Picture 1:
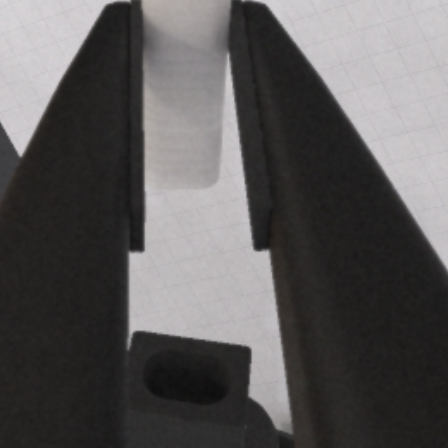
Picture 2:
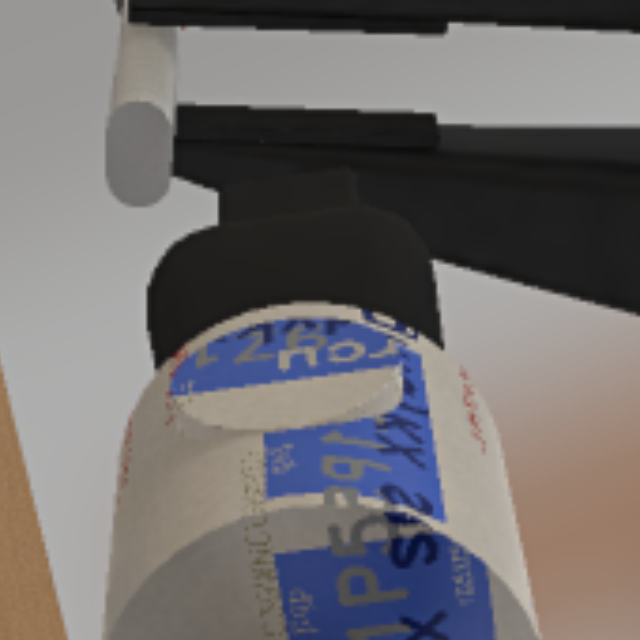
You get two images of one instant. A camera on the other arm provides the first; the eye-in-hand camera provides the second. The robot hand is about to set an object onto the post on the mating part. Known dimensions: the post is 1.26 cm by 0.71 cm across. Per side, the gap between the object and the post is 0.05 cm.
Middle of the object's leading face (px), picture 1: [186, 376]
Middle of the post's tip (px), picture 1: [180, 172]
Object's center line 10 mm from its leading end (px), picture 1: [184, 417]
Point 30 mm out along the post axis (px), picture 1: [175, 302]
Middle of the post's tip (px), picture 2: [138, 154]
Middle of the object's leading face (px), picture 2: [299, 262]
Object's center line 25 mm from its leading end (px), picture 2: [305, 379]
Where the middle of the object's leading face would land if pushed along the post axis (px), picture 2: [293, 166]
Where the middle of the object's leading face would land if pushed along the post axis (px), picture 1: [191, 263]
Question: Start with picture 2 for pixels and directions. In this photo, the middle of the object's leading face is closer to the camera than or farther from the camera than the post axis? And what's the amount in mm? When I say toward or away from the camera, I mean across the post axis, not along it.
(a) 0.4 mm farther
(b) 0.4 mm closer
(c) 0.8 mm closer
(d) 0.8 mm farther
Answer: d
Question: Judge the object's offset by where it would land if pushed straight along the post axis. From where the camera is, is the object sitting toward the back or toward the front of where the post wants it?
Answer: back
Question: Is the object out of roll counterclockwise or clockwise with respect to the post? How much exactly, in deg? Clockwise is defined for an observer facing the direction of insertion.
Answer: 10° counterclockwise
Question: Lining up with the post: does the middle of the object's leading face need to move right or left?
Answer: Left
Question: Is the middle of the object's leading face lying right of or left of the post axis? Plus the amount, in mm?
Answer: 17.1 mm right
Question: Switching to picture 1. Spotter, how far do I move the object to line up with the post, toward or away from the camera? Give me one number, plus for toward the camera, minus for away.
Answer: -16.9 mm
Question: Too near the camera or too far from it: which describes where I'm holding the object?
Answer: Too near the camera.
